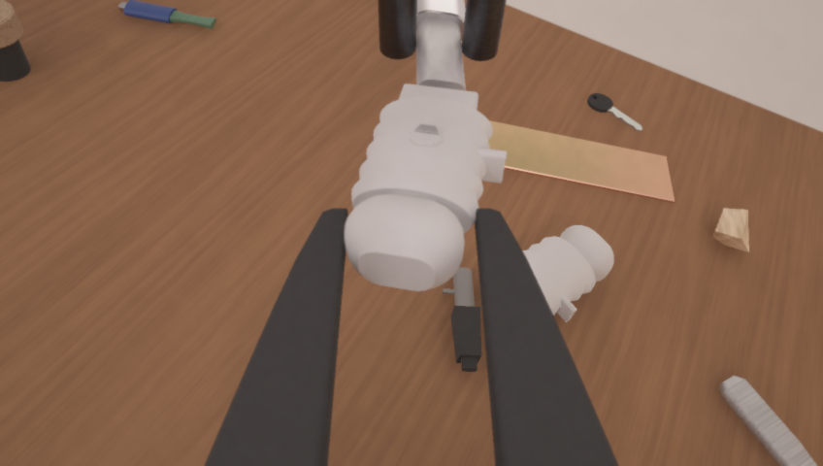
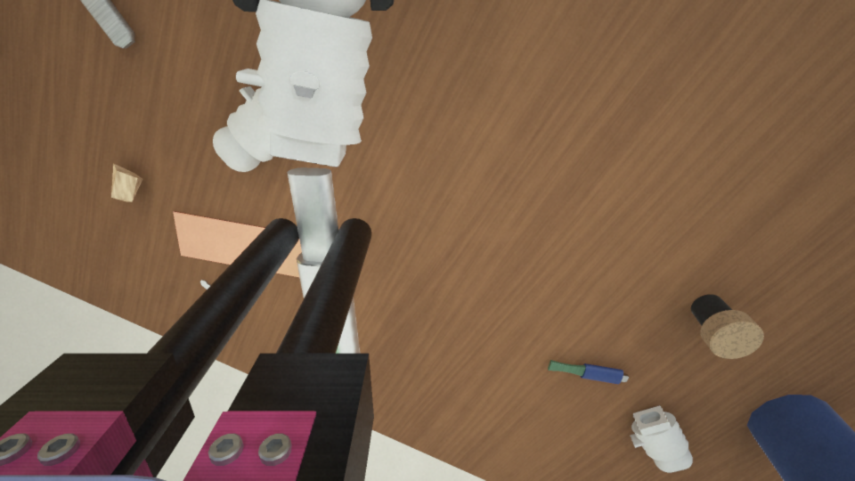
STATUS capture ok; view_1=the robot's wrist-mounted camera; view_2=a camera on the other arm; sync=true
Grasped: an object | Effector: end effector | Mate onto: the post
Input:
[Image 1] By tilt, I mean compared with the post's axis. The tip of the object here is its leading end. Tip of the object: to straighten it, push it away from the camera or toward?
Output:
Toward

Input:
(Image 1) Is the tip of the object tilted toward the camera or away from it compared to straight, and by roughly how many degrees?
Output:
Away from the camera, 2°

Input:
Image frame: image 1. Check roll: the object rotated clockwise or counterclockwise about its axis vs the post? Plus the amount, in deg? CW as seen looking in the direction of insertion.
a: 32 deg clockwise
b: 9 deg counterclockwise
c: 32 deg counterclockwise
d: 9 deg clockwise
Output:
b

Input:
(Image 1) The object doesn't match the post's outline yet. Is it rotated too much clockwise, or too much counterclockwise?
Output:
It's rotated too much counterclockwise.

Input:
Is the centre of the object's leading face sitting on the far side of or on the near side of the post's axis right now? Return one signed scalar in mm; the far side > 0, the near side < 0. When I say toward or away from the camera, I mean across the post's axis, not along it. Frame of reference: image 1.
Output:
2

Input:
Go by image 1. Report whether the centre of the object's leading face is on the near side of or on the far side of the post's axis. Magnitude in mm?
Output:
2 mm to the far side

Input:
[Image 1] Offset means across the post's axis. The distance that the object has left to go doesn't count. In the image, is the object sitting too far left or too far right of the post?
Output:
Left

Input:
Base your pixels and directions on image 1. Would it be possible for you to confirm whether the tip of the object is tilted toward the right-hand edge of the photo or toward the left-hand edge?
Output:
It is tilted toward the right-hand edge.

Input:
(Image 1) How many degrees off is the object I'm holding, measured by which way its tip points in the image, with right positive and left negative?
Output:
11°
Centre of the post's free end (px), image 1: [441, 92]
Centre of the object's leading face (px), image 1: [439, 108]
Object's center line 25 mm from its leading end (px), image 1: [426, 157]
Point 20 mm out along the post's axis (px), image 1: [443, 131]
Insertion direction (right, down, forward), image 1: [0.00, -0.78, 0.62]
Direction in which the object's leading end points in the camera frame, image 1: [0.20, -0.75, 0.63]
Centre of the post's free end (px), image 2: [309, 171]
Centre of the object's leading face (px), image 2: [309, 154]
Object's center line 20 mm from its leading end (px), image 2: [312, 102]
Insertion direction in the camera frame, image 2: [0.01, 0.88, 0.47]
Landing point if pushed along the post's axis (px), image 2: [312, 169]
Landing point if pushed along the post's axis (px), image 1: [439, 97]

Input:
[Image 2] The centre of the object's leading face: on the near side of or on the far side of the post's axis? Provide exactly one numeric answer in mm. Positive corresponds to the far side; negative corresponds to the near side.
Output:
2

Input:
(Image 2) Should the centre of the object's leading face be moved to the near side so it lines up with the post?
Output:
Yes
